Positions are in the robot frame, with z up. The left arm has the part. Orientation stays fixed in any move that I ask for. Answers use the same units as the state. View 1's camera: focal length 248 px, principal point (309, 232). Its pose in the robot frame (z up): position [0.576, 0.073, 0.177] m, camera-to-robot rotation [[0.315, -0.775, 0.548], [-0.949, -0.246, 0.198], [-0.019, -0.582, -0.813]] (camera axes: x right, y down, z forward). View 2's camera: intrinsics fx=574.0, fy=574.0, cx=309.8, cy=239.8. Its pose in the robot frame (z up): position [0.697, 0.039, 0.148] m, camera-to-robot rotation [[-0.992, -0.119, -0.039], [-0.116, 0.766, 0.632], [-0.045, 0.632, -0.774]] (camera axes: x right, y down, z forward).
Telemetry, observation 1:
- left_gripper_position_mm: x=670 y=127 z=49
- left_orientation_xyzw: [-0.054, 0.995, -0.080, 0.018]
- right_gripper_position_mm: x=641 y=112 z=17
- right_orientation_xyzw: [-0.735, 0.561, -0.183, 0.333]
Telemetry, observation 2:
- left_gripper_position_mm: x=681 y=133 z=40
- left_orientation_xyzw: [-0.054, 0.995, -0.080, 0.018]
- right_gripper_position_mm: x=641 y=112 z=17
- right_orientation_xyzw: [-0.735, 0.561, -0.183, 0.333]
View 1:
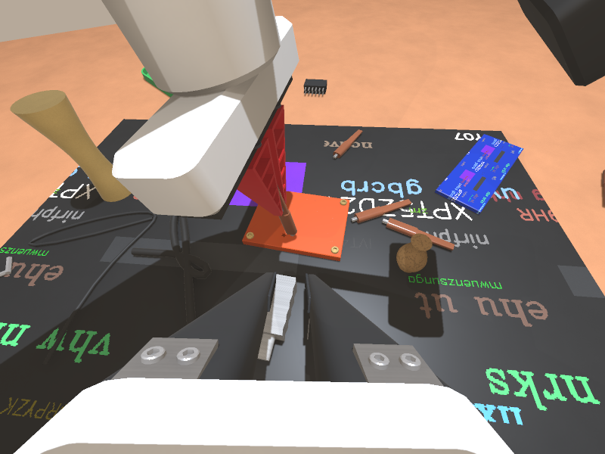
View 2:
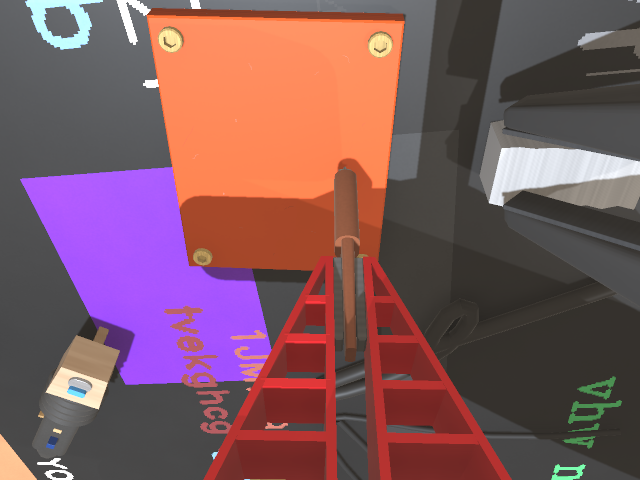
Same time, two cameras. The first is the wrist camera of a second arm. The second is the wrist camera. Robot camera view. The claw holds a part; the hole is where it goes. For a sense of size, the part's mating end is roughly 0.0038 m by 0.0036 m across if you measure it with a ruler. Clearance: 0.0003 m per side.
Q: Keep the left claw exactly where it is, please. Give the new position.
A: x=681 y=133 z=40

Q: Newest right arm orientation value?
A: [-0.735, 0.561, -0.183, 0.333]

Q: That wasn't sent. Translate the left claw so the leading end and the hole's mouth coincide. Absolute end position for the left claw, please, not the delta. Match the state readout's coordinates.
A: x=680 y=141 z=38
